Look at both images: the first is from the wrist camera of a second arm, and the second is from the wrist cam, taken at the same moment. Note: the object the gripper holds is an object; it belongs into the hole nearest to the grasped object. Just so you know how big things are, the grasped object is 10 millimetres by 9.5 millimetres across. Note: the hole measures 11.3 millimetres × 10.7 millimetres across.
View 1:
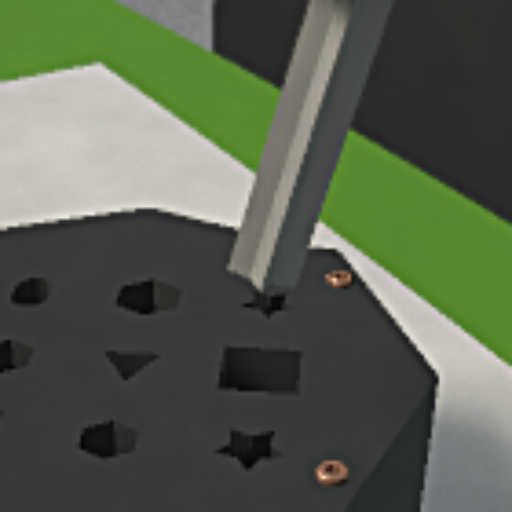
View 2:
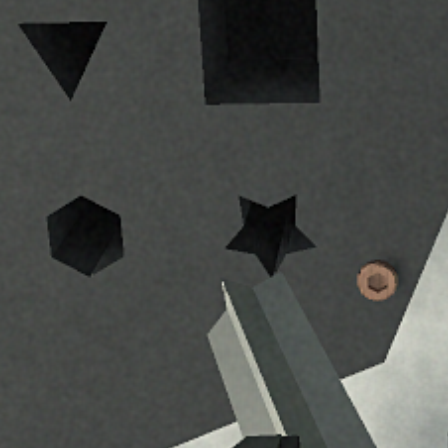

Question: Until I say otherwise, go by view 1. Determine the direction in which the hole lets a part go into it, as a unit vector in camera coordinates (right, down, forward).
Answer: [-0.06, 0.75, 0.66]
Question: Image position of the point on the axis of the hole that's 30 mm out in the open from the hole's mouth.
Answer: (255, 280)
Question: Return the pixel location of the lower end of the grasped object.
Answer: (261, 277)
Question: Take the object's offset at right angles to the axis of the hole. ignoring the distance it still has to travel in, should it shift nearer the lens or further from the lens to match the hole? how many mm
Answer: nearer the lens, 0.9 mm
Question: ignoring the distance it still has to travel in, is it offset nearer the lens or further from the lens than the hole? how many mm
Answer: further from the lens, 0.9 mm
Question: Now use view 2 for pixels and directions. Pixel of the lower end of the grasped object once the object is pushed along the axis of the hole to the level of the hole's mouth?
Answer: (275, 225)
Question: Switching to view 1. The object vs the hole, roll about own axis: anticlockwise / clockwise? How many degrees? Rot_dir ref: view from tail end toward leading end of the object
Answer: 1 degree anticlockwise
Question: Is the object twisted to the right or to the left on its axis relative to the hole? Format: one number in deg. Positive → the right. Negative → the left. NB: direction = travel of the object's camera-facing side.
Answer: 1
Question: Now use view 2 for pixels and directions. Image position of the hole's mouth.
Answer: (269, 233)
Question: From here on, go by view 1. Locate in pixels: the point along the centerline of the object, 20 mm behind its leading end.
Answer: (300, 154)
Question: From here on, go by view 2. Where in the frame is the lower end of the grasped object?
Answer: (253, 312)
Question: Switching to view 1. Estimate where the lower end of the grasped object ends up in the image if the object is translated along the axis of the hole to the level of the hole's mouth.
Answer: (255, 444)
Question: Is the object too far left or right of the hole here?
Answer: right
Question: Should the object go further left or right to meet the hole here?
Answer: left
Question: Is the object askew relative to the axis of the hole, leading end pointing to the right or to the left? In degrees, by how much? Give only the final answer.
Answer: 13 degrees left
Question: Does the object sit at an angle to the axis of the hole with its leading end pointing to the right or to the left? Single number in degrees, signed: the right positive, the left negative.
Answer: -13
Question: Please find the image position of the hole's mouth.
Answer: (250, 448)
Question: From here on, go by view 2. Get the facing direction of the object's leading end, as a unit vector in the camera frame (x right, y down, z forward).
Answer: [-0.22, -0.40, 0.89]
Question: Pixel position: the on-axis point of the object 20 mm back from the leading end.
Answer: (285, 383)
